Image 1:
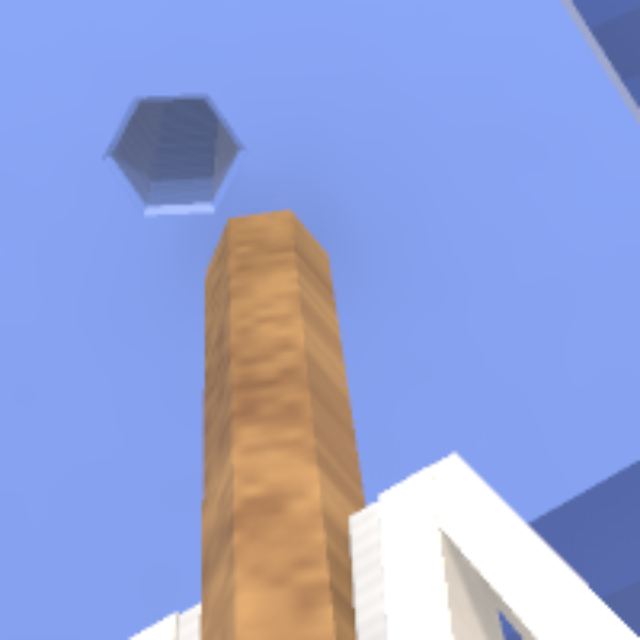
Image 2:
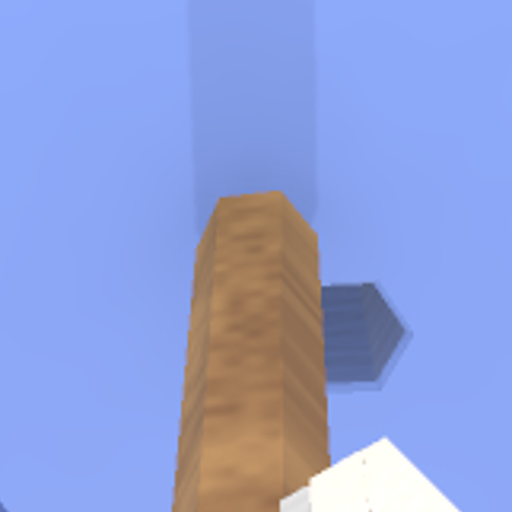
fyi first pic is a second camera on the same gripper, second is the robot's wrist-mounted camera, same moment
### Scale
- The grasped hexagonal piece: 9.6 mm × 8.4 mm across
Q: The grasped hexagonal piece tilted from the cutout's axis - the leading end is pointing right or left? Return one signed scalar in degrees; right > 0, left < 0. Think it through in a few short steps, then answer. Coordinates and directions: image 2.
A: Leading end at [256, 239]
30 mm back along its center line: [252, 447]
If it were straight, that would be at [268, 437]
The difference has a component of 16.8 px left
At about 15.91 px/mm, that's 16.8 / 15.91 = 1.1 mm
Its rear end leans asin(1.1 / 30) = 2° that way, so its leading end points right
Answer: +2

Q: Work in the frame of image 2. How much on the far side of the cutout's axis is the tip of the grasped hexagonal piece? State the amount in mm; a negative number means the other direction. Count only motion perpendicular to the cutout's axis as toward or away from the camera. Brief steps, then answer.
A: Image 2: leading end at [256, 239], cutout at [344, 337]
Image 1: leading end at [266, 260], cutout at [175, 155]
Let g be the gap along the axis, d the offset away from image 2's camera, and s the offset to the right in image 2
s ≈ -6.0 mm
In image 2 it looks -8.4 mm out along the axis: 0.46 g + 0.89 d + 0.04 s = -8.4
In image 1 it looks 7.1 mm out along the axis: 0.37 g - 0.9 d + 0.24 s = 7.1
Solving: g = 0.3 mm, d = -9.3 mm
Answer: -9.3

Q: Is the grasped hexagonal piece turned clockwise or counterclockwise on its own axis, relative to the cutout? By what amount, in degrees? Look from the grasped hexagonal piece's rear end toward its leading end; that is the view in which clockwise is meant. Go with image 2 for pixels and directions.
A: counterclockwise, 5°
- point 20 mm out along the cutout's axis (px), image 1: [158, 264]
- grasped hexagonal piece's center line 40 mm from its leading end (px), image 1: [285, 539]
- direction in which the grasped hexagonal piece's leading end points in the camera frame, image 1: [-0.05, -0.23, 0.97]
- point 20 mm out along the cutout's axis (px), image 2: [364, 471]
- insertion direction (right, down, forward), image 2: [-0.02, -0.25, 0.97]
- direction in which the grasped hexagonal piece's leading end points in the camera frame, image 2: [0.01, -0.27, 0.96]
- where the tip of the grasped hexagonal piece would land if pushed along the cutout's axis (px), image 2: [256, 237]
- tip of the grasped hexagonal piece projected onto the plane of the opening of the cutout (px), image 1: [266, 258]

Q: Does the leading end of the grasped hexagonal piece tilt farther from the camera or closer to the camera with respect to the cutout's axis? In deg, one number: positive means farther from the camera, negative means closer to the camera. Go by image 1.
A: +1
